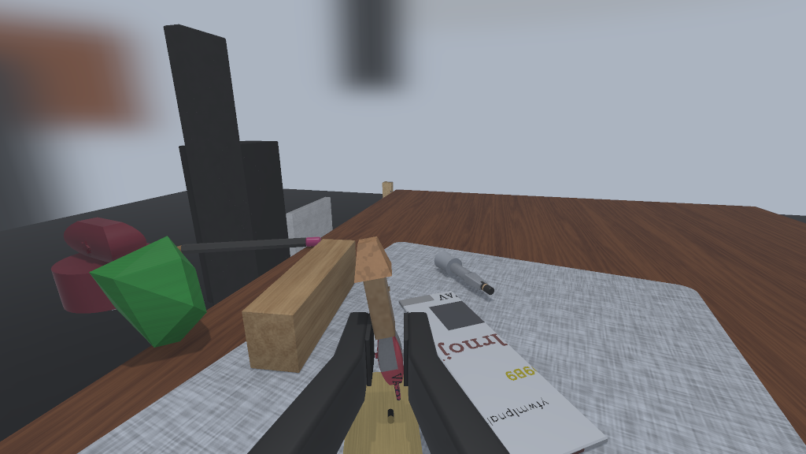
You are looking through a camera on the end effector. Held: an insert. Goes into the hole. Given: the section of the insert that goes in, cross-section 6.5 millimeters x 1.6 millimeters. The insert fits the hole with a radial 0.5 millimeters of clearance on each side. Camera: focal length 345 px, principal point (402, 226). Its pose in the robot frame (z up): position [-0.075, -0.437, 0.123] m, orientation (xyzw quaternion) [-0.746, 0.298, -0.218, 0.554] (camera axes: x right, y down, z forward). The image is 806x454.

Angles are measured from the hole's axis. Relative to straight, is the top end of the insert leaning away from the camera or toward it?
It leans 6 degrees away from the camera.
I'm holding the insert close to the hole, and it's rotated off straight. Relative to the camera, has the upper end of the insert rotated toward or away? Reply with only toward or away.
away
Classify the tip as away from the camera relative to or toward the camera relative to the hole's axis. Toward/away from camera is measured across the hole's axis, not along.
away
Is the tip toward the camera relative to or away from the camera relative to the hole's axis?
away
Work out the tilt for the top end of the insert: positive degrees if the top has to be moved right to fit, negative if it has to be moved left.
+10°
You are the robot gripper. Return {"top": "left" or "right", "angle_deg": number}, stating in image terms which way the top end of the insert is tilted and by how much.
{"top": "left", "angle_deg": 10}
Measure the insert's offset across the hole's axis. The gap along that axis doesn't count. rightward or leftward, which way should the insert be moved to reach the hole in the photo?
leftward
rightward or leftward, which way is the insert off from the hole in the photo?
rightward
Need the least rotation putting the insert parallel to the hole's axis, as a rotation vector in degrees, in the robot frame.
[11, 3, 0]
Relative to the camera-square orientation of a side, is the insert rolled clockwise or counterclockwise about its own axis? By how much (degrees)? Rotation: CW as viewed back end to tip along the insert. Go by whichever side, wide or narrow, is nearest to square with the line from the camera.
clockwise, 6°
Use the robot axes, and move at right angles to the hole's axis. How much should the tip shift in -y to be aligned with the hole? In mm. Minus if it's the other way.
-1.2
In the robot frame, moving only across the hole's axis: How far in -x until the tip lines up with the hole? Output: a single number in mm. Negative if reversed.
3.3
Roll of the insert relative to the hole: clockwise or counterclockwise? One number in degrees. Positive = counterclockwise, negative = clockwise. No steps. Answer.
-1
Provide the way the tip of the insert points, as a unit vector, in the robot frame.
[0.06, -0.19, -0.98]
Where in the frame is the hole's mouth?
(390, 416)
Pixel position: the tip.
(398, 395)
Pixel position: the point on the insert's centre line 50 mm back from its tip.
(374, 276)
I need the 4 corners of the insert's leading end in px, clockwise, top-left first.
(396, 390), (400, 389), (400, 400), (396, 401)
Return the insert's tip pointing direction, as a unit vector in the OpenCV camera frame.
[0.17, 0.97, 0.19]
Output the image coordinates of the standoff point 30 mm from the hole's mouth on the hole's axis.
(389, 352)
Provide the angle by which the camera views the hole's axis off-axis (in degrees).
44°
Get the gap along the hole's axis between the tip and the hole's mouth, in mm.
9.0 mm
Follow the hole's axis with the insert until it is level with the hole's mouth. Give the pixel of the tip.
(398, 413)
